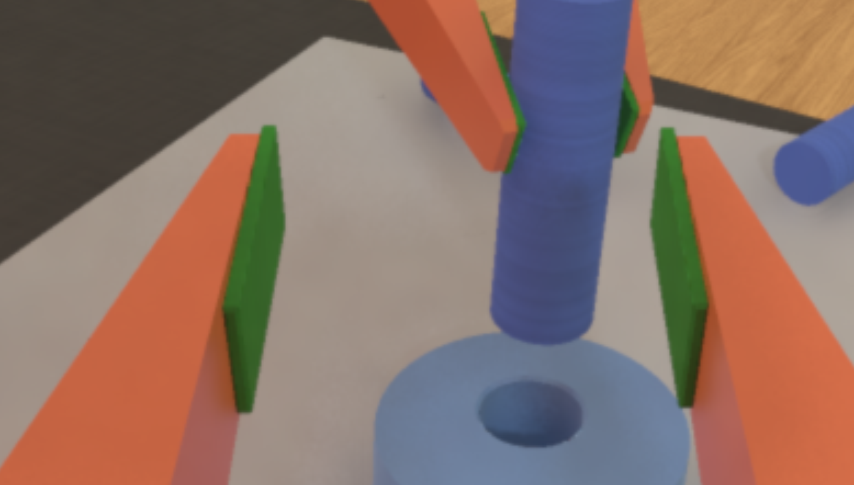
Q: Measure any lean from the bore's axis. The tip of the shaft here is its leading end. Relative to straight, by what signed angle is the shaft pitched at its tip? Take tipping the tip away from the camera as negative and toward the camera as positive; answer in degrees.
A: -2.3°

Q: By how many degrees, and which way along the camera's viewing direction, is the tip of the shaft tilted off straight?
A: 2.3° away from the camera
